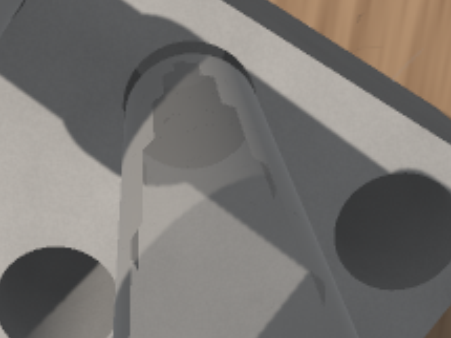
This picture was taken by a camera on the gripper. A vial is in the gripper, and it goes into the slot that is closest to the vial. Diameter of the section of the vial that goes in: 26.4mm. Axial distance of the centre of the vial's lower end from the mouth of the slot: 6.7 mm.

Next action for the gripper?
It's lined up and straight, so push it straight in.
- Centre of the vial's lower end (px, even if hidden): [191, 117]
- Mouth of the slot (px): [189, 106]
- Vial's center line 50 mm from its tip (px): [210, 223]
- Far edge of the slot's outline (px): [202, 167]
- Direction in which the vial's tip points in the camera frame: [0.00, -0.29, 0.96]
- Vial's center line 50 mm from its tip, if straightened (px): [212, 222]
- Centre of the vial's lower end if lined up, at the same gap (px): [191, 116]
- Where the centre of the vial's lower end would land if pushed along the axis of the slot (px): [189, 107]
